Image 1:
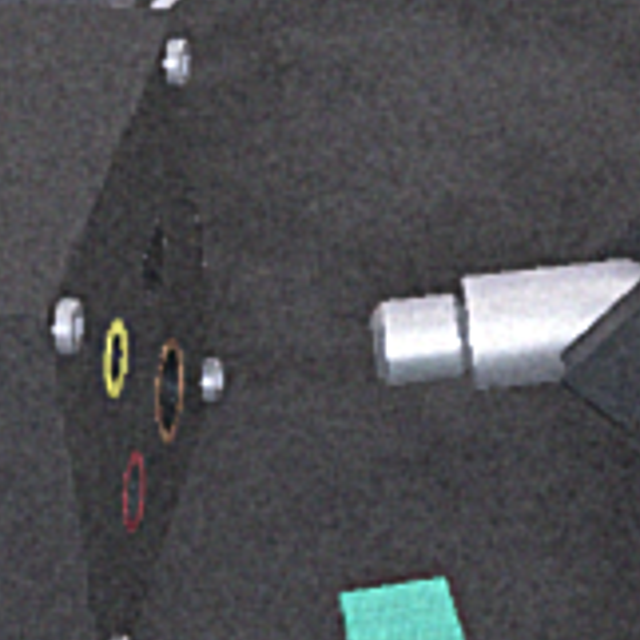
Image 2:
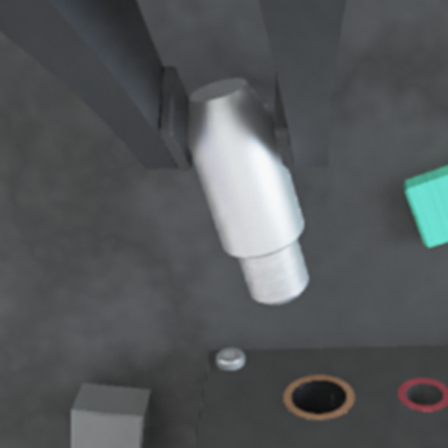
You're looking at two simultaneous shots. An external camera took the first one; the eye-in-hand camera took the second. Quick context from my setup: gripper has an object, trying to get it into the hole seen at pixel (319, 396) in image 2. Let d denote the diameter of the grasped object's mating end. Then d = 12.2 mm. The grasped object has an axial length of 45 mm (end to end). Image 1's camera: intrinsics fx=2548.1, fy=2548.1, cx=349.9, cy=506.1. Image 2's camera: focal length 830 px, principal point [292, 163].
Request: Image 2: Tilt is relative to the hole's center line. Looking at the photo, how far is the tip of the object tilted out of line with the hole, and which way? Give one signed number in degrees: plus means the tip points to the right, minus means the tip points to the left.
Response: 13.0°

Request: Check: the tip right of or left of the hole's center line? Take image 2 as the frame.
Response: Left

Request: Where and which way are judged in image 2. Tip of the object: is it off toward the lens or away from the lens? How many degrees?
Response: Away from the lens, 2.1°

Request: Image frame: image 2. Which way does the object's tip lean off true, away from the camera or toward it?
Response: Away

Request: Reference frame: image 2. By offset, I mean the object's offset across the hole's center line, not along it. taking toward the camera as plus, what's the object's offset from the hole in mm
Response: +5 mm

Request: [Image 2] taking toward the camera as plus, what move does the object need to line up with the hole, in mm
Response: -5 mm
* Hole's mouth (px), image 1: [169, 390]
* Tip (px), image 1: [373, 344]
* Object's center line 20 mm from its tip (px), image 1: [508, 329]
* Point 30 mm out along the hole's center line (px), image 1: [369, 402]
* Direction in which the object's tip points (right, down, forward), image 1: [-0.99, 0.11, 0.01]
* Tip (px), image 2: [281, 292]
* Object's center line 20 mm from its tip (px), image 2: [255, 207]
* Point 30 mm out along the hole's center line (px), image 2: [315, 278]
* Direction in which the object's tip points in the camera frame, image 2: [0.26, 0.89, 0.39]
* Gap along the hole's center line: 30 mm
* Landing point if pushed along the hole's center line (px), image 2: [286, 412]
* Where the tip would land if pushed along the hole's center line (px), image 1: [176, 333]

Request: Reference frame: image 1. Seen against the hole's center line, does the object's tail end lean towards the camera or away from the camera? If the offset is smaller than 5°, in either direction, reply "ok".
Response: Away

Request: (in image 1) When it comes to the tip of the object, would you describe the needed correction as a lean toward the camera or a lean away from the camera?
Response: Away
